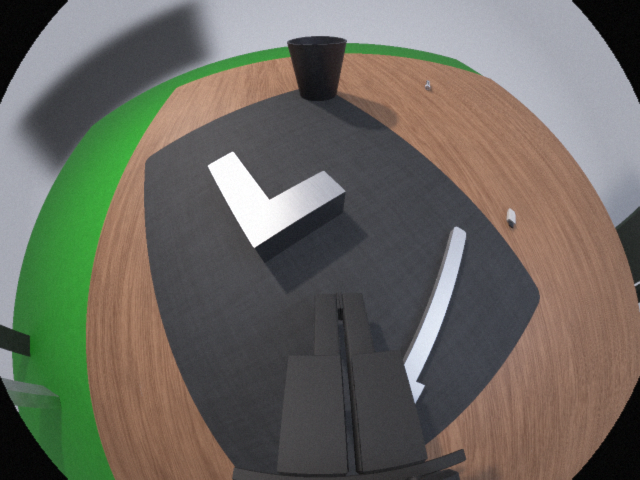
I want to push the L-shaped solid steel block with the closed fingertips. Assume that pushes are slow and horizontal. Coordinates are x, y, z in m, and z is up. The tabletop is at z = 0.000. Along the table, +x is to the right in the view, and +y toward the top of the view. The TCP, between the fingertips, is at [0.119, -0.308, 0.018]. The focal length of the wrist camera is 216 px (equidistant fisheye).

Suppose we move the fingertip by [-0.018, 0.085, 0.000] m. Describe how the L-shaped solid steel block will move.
It slides, and turns counterclockwise by about 20° (seen from above).

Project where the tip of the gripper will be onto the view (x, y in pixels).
[313, 196]

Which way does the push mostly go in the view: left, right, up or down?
up

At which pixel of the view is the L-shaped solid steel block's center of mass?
[264, 202]

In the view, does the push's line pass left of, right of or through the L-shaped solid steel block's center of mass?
Right of it

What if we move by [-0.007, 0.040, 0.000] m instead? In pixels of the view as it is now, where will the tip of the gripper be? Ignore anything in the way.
[326, 244]

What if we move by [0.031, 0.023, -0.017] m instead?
[375, 273]

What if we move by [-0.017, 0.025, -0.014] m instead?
[314, 270]
